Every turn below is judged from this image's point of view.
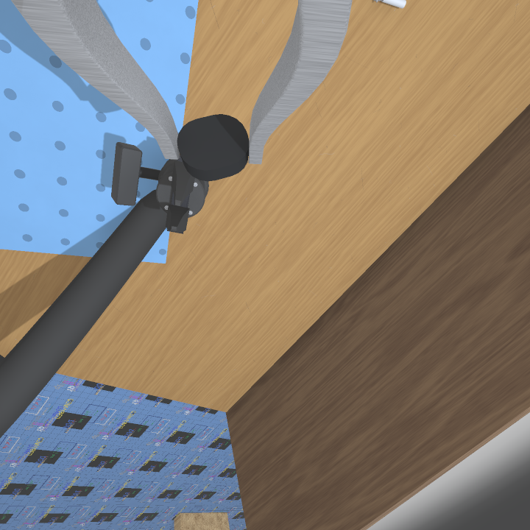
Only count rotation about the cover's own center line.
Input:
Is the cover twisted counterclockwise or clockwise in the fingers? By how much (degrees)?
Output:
counterclockwise, 20°
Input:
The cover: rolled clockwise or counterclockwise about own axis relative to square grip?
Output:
counterclockwise
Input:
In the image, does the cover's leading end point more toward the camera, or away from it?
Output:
away
